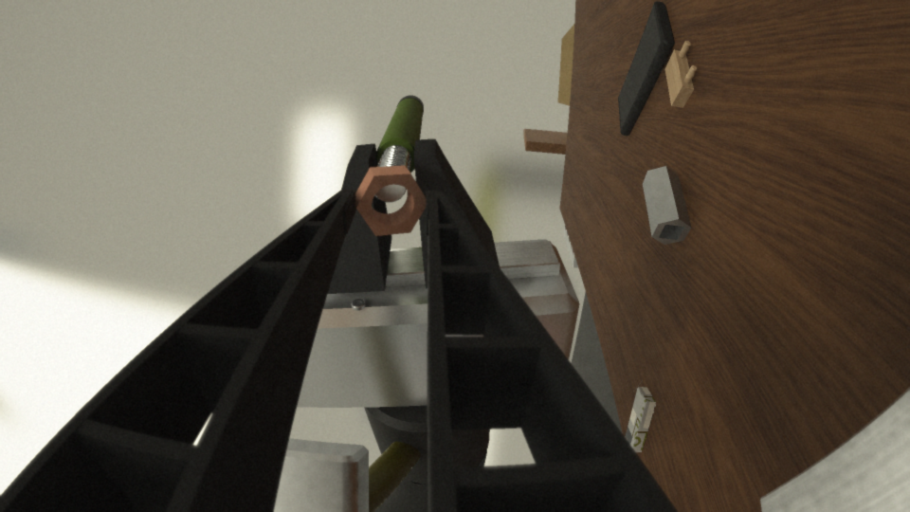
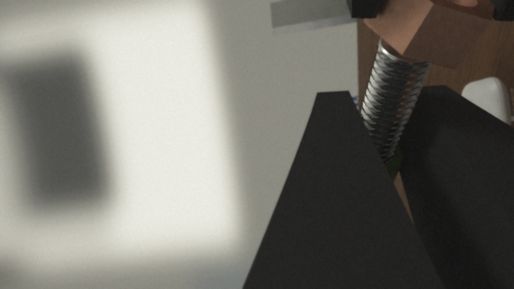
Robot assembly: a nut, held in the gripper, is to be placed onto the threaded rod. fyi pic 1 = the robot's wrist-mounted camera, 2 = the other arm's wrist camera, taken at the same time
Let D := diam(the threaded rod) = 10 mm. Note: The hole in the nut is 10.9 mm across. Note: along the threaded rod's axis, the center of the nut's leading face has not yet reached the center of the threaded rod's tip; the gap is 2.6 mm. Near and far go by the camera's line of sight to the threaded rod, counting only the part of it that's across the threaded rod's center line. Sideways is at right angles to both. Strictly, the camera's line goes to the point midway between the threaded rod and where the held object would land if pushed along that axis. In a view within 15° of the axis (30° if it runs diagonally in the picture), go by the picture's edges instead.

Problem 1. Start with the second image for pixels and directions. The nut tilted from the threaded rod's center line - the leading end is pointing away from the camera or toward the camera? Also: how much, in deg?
toward, 8.7 deg
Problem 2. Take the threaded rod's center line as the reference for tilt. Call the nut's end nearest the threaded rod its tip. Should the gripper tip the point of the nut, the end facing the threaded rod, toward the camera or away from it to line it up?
Away from it
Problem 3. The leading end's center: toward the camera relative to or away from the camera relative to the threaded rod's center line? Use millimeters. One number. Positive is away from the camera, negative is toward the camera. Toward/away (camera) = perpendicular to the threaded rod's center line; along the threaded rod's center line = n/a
-1.3
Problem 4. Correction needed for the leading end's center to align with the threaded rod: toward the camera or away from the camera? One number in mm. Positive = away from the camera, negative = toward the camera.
1.3
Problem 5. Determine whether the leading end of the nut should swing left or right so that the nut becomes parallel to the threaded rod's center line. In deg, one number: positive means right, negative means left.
12.2
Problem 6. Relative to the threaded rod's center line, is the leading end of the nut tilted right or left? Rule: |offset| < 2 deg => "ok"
left
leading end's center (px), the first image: (387, 194)
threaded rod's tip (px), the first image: (388, 186)
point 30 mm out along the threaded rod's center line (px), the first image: (376, 236)
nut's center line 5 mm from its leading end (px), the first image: (390, 200)
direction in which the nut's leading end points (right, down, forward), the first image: [-0.30, -0.44, 0.85]
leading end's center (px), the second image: (413, 36)
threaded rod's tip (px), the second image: (407, 45)
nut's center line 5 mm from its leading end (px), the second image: (430, 8)
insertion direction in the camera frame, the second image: [-0.02, 0.68, 0.73]
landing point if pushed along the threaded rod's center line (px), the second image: (408, 49)
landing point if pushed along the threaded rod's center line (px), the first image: (388, 191)
